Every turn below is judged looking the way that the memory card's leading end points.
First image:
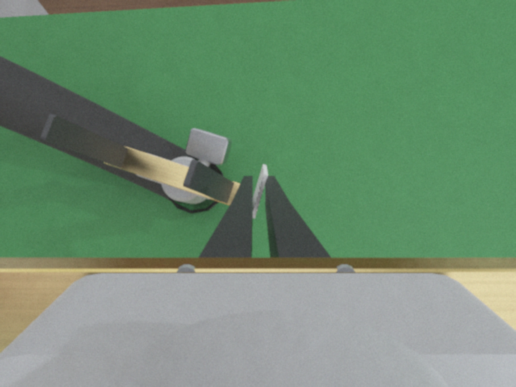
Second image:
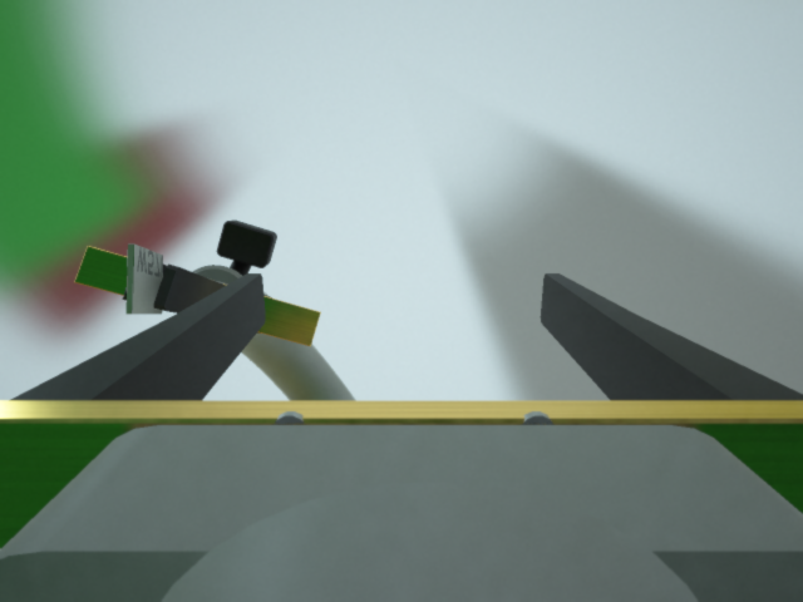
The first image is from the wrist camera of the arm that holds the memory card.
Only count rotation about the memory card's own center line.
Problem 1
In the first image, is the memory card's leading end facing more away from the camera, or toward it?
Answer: Away
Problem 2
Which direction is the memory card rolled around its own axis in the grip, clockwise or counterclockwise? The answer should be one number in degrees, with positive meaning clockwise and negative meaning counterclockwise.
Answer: 16
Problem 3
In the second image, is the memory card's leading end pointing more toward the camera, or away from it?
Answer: Toward
